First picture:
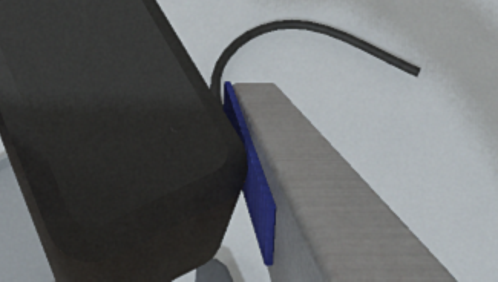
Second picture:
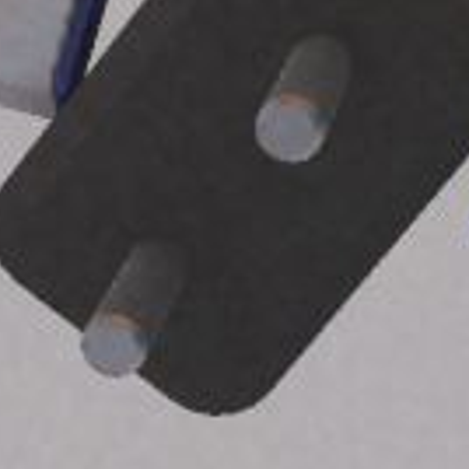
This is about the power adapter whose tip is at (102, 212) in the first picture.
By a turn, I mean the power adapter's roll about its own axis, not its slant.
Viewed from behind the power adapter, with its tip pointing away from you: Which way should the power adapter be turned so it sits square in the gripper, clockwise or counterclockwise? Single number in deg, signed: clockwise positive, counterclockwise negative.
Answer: 24.9
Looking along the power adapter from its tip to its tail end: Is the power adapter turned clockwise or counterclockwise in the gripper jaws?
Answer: clockwise
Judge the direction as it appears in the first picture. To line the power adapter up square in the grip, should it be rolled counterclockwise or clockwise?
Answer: clockwise
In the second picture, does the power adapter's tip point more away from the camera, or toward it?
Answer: toward
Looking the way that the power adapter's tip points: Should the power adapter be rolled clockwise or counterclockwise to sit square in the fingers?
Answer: clockwise
